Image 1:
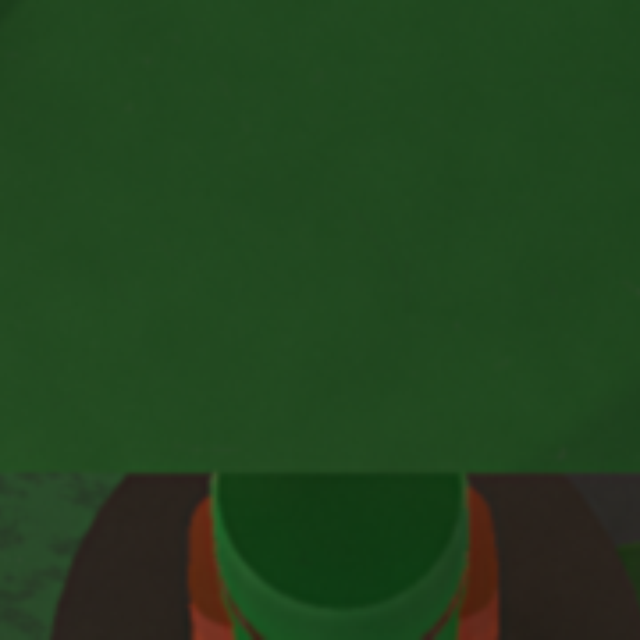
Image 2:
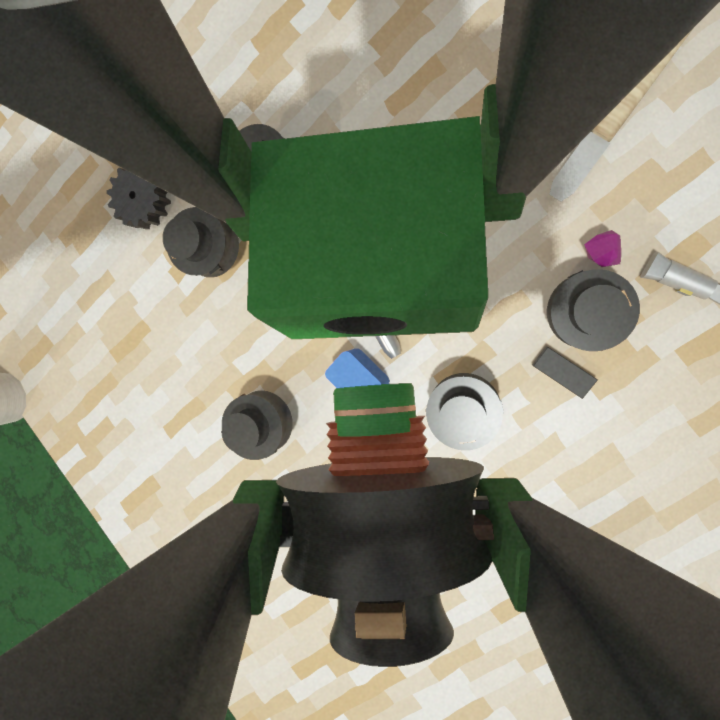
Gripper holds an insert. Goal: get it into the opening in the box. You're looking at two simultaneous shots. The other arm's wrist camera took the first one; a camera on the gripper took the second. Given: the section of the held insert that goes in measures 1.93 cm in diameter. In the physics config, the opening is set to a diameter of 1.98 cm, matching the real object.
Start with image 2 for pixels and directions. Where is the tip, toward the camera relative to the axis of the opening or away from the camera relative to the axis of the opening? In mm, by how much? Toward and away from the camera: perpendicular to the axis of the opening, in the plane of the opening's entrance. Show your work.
Image 2: tip at [373, 385], opening at [365, 326]
Image 1: tip at [338, 480], opening at [311, 298]
Let g be the gap along the axis, d the offset away from image 2's camera, and s the offset to the right in image 2
s ≈ 1.8 mm
In image 2 it looks 14.2 mm out along the axis: 0.98 g + 0.22 d = 14.2
In image 1 it looks 11.8 mm out along the axis: 0.69 g - 0.71 d - 0.14 s = 11.8
Solving: g = 15.0 mm, d = -2.4 mm
Final answer: Toward, 2.4 mm
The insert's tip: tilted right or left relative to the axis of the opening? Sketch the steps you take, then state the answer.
Tip at [373, 385]
50 mm back along its center line: [389, 603]
If it were straight, that would be at [375, 609]
The difference has a component of 13.9 px right
At about 4.43 px/mm, that's 13.9 / 4.43 = 3.1 mm
Its tail end leans asin(3.1 / 50) = 4° that way, so its tip points left
Final answer: Left
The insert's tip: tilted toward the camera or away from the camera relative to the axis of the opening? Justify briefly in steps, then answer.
Tip at [373, 385]
50 mm back along its center line: [389, 603]
If it were straight, that would be at [375, 609]
The difference has a component of 5.7 px away from the camera
At about 1.62 px/mm, that's 5.7 / 1.62 = 3.5 mm
Its tail end leans asin(3.5 / 50) = 4° that way, so its tip points toward the camera
Final answer: Toward
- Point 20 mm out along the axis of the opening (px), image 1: [308, 504]
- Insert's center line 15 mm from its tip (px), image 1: [344, 611]
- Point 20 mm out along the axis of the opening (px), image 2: [365, 407]
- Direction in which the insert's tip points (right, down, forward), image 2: [-0.07, -0.99, 0.08]
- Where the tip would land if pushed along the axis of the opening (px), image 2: [372, 324]
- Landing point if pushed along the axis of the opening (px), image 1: [341, 321]
